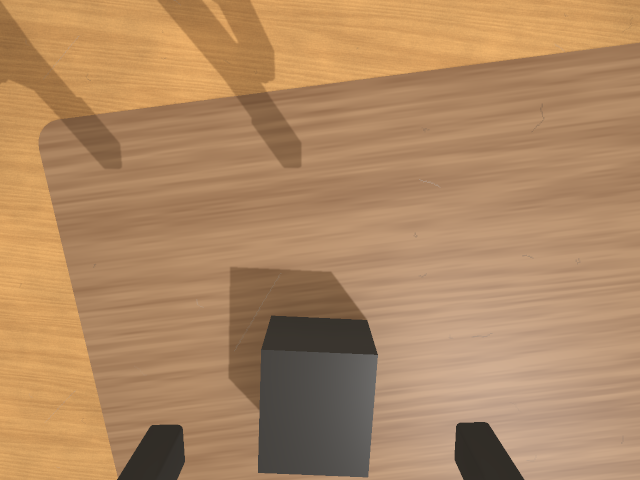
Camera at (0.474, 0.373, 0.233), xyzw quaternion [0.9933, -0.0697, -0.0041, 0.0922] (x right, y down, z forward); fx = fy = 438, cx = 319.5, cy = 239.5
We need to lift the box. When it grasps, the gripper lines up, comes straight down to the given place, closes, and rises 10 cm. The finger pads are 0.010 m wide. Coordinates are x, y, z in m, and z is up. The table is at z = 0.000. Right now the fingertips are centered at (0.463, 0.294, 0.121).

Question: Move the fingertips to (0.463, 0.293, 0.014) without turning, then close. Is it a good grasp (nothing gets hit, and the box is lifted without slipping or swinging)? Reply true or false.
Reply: false

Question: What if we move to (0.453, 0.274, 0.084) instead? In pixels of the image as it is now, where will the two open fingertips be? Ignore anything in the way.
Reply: (197, 431) and (401, 429)

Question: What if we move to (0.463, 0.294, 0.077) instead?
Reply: (217, 370) and (418, 369)
